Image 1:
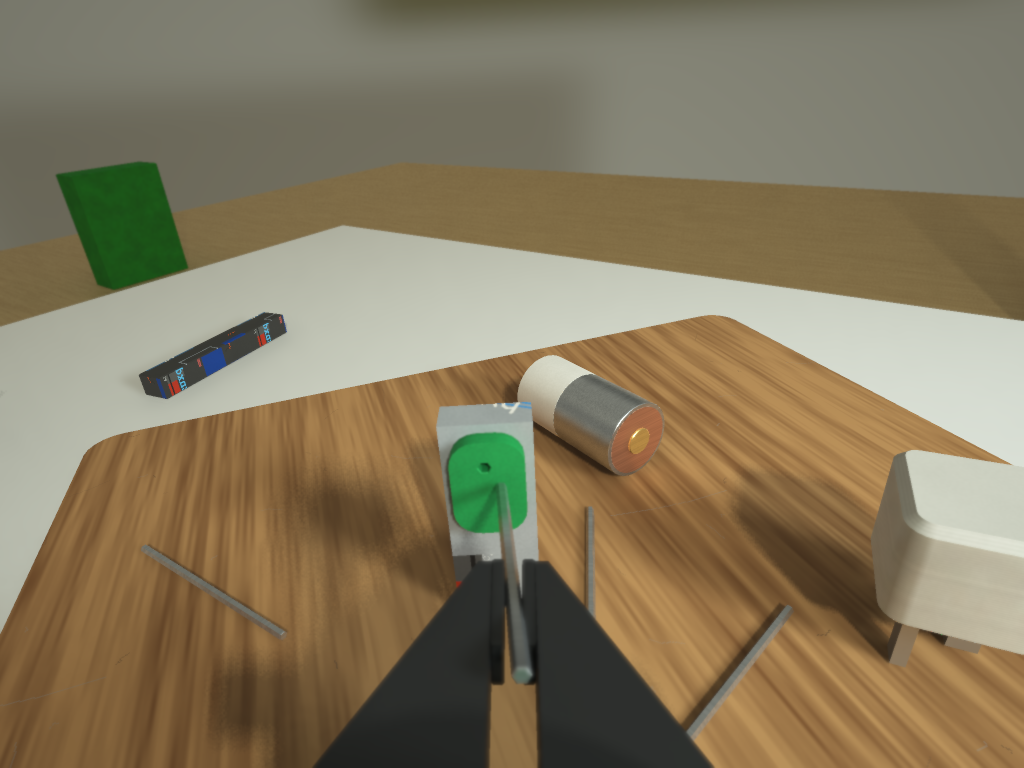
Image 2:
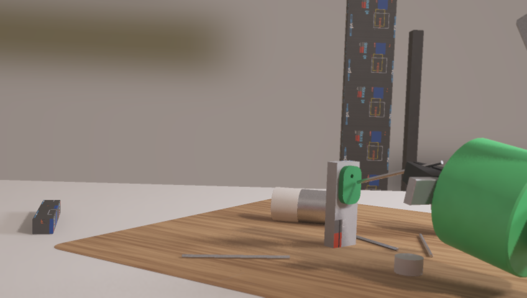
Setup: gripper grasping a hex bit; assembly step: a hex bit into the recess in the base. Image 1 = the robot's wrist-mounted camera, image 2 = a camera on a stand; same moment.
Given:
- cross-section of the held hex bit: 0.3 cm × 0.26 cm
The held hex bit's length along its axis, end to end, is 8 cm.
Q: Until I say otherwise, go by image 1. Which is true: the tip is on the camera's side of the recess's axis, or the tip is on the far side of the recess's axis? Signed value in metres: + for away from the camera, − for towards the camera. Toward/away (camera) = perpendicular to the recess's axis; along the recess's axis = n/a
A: 0.005
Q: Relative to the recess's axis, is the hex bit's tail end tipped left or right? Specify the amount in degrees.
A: right, 2°
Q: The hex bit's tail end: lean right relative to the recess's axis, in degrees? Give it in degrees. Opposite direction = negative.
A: 2
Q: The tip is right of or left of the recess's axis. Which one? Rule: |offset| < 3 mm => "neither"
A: right
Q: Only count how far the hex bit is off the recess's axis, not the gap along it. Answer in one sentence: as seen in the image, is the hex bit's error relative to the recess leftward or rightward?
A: Its error is rightward.
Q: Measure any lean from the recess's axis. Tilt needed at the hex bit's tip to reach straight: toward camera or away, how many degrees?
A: Toward, 17°
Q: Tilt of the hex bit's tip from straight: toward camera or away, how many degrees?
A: Away, 17°
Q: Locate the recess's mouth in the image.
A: (484, 468)
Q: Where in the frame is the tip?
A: (501, 486)
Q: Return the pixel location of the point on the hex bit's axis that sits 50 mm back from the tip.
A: (511, 576)
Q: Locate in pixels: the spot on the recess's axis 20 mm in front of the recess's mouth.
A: (482, 516)
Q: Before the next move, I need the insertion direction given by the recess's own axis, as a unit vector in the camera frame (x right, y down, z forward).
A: [-0.02, -0.46, 0.89]
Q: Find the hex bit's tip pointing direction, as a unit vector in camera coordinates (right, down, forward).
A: [-0.06, -0.18, 0.98]
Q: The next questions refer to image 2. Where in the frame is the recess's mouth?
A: (352, 176)
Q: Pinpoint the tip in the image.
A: (357, 182)
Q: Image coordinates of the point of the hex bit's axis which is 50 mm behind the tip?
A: (408, 170)
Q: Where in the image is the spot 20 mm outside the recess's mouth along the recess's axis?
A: (370, 179)
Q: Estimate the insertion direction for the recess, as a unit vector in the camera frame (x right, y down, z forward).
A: [-0.63, -0.08, 0.77]
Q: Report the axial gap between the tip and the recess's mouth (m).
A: 0.002 m
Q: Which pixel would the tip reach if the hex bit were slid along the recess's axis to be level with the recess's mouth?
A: (355, 182)
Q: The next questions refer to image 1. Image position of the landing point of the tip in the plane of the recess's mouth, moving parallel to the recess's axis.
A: (501, 481)
